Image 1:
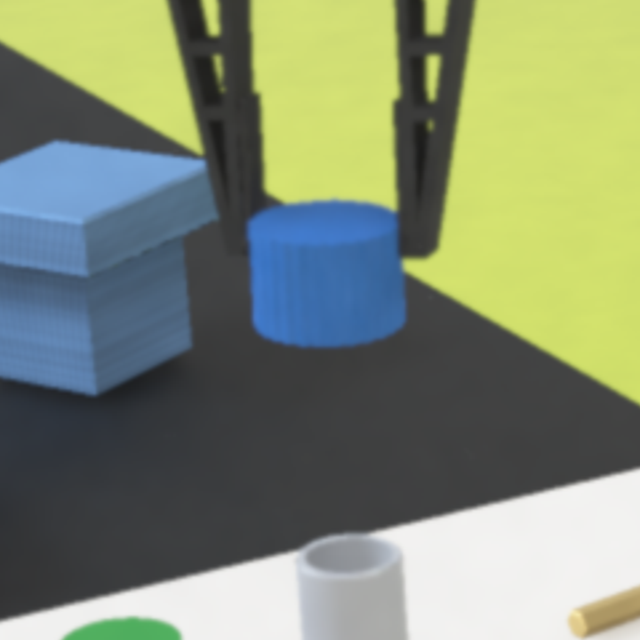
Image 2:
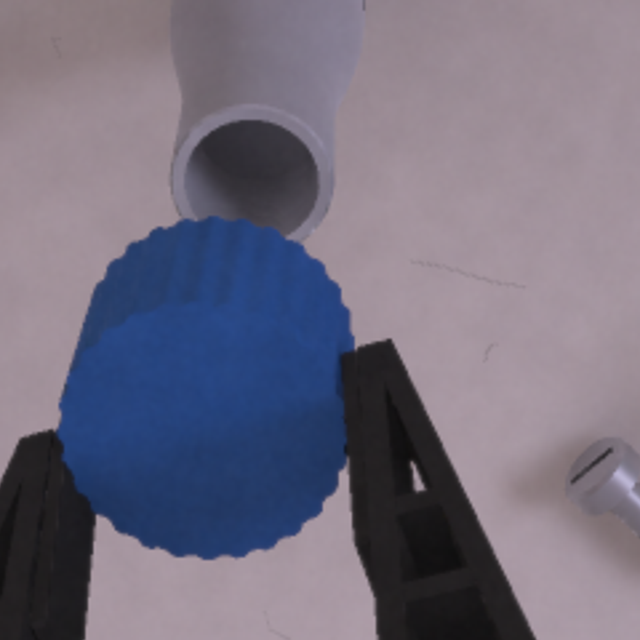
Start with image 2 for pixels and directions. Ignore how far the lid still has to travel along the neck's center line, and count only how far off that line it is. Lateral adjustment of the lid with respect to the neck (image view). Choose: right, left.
Right
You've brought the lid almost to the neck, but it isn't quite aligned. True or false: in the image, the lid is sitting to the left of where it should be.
True
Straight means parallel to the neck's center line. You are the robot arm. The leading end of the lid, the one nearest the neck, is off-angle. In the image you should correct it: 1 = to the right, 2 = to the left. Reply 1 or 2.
2
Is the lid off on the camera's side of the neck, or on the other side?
the camera's side
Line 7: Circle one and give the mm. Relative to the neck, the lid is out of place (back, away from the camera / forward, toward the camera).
Forward, toward the camera, 1.9 mm
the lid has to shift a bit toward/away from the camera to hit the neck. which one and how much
away, 1.9 mm
